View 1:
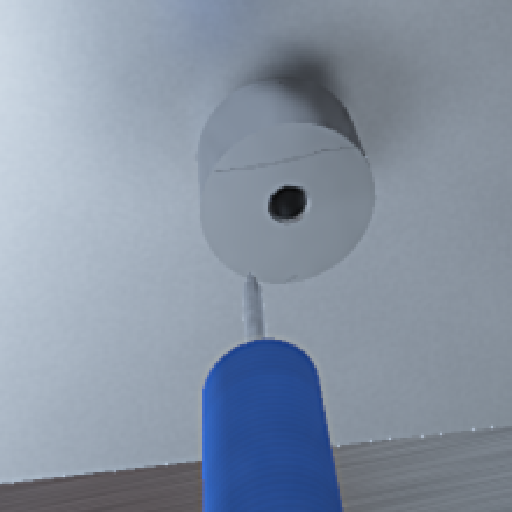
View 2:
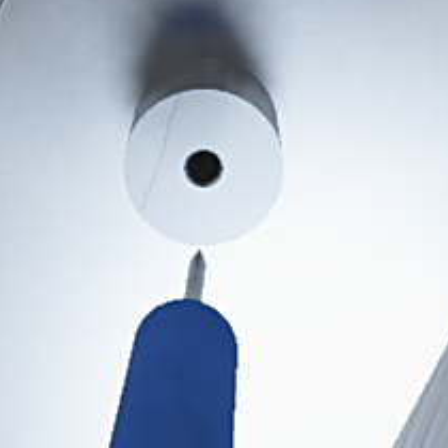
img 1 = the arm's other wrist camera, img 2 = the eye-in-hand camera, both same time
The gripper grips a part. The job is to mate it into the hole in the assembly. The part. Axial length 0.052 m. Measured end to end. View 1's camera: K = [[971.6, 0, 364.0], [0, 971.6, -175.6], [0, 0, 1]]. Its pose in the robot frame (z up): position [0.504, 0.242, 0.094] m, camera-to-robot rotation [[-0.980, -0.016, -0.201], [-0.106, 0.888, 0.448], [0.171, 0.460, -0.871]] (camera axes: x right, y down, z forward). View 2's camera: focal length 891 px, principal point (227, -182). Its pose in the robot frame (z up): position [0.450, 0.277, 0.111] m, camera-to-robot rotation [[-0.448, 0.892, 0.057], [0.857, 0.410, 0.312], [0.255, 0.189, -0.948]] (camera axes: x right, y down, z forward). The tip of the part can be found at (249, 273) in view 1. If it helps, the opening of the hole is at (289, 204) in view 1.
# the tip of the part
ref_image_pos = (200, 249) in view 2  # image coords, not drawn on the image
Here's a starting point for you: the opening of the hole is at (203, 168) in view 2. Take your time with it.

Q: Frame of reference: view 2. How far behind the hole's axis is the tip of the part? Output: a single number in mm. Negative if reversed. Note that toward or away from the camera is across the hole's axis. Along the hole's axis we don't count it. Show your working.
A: View 2: leading end at (200, 249), hole at (203, 168)
View 1: leading end at (249, 273), hole at (289, 204)
Let g be the gap along the axis, d the offset away from view 2's camera, and s the offset to the right in view 2
s ≈ 0.1 mm
In view 2 it looks 7.7 mm out along the axis: 0.43 g + 0.9 d = 7.7
In view 1 it looks 4.9 mm out along the axis: 0.54 g + 0.15 d + 0.83 s = 4.9
Solving: g = 7.5 mm, d = 5.0 mm
Answer: 5.0
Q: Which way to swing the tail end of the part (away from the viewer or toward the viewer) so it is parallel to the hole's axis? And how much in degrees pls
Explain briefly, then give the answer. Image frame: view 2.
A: Leading end at (200, 249)
20 mm back along its center line: (180, 386)
If it were straight, that would be at (192, 385)
The difference has a component of 1.4 px away from the viewer
At about 11.93 px/mm, that's 1.4 / 11.93 = 0.1 mm
Its tail end leans asin(0.1 / 20) = 0° that way
Answer: 0 degrees
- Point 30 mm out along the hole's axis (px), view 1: (339, 440)
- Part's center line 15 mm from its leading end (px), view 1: (261, 387)
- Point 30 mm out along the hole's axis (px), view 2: (193, 345)
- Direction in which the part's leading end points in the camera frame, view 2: [0.05, -0.07, 1.00]
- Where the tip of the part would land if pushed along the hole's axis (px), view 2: (202, 211)
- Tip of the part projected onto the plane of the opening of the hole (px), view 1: (243, 225)
